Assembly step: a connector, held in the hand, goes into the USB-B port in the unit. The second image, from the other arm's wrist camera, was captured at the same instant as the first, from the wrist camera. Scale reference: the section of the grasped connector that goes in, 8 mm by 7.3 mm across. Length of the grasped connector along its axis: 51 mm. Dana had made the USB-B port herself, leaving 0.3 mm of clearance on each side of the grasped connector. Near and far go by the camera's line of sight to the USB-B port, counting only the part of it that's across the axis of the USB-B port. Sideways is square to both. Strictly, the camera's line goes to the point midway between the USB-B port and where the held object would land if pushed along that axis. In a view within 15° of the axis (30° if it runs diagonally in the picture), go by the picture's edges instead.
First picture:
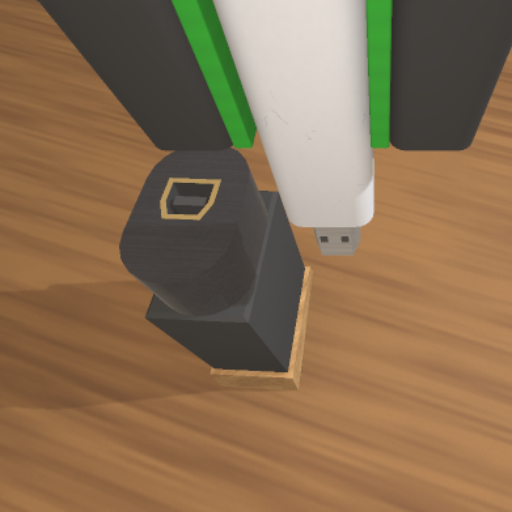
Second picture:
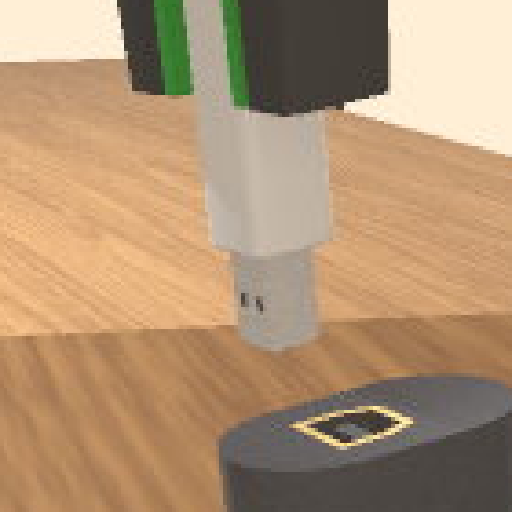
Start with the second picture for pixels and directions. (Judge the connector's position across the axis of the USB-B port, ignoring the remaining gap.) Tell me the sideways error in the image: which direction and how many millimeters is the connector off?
Left, 7 mm
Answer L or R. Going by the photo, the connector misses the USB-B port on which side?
L
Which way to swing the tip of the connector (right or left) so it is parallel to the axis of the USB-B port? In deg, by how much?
0°
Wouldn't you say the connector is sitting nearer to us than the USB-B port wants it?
No
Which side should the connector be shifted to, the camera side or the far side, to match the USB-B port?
The camera side, 31 mm.
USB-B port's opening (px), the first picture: (188, 198)
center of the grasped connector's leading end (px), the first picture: (338, 238)
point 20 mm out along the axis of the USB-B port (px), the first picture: (137, 122)
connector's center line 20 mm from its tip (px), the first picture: (326, 165)
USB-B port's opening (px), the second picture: (356, 425)
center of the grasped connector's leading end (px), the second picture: (282, 340)
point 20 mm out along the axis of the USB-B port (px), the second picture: (339, 242)
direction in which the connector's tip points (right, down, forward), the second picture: [0.14, 0.90, 0.41]
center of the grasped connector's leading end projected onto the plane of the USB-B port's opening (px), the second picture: (283, 348)
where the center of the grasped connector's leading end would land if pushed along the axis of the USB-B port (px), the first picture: (339, 241)
